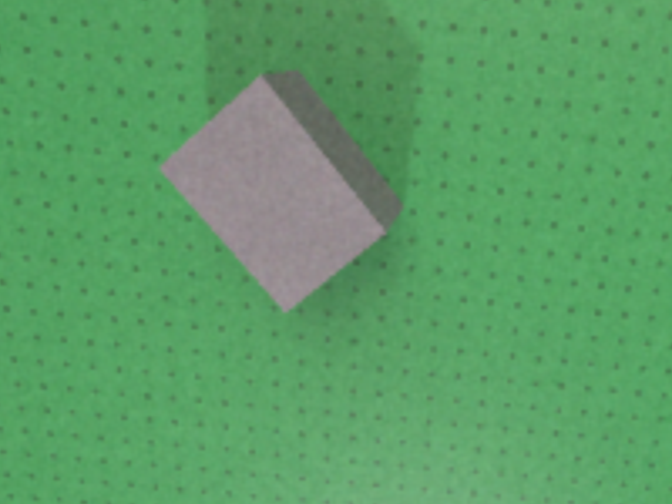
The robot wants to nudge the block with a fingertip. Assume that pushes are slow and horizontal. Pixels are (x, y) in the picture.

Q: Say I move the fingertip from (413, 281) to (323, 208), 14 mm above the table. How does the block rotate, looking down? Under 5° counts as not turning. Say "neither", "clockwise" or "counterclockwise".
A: neither
